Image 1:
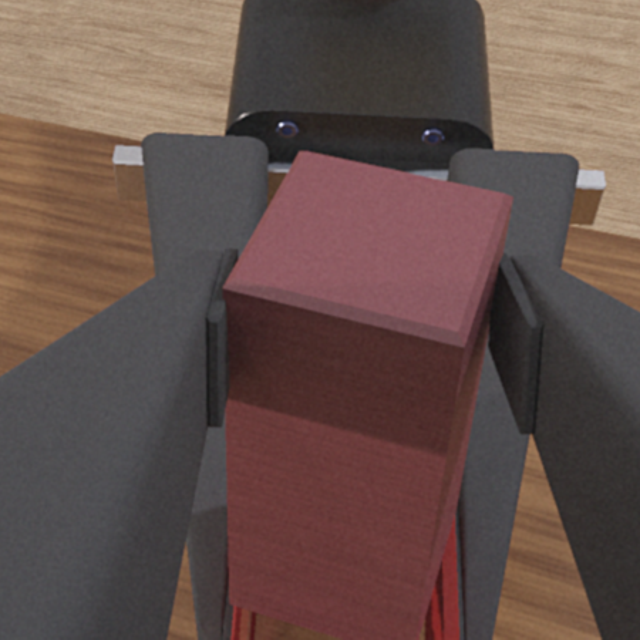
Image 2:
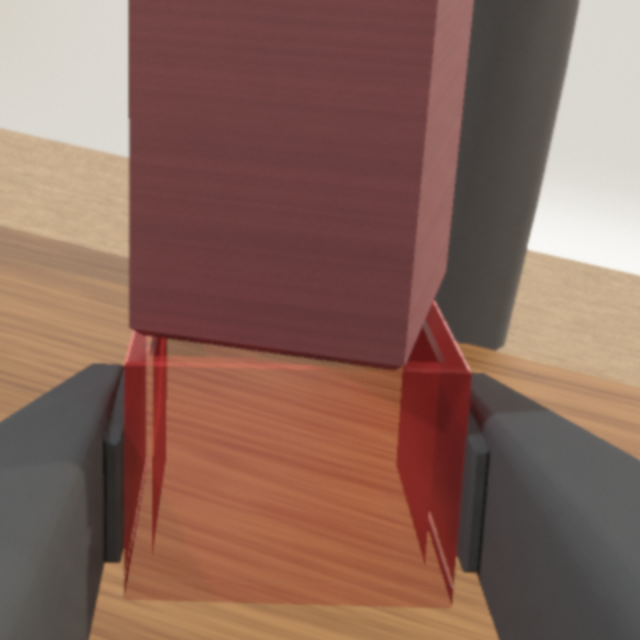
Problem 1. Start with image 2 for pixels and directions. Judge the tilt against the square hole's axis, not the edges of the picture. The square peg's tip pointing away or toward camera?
away
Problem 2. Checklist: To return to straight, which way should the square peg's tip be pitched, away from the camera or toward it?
The tip should be pitched 7° toward the camera.
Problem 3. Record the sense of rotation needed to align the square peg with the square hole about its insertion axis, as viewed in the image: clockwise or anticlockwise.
anticlockwise
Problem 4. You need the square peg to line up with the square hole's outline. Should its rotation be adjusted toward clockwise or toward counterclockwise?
It should be adjusted toward counterclockwise.
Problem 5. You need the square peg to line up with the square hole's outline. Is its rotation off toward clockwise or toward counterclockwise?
It's off toward clockwise.
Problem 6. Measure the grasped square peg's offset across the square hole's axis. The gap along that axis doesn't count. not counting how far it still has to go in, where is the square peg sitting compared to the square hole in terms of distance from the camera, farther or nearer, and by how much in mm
nearer, 3 mm
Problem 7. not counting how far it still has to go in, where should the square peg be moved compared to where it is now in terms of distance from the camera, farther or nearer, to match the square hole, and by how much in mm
farther, 3 mm
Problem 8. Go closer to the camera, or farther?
Farther.
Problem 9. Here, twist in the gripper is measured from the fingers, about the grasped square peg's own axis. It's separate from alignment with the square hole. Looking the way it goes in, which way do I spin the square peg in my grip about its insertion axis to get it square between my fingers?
Counterclockwise
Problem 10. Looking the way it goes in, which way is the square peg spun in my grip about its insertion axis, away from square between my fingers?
Clockwise
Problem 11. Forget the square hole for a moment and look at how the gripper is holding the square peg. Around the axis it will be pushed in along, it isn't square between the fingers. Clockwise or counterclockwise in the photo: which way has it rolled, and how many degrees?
clockwise, 17 degrees
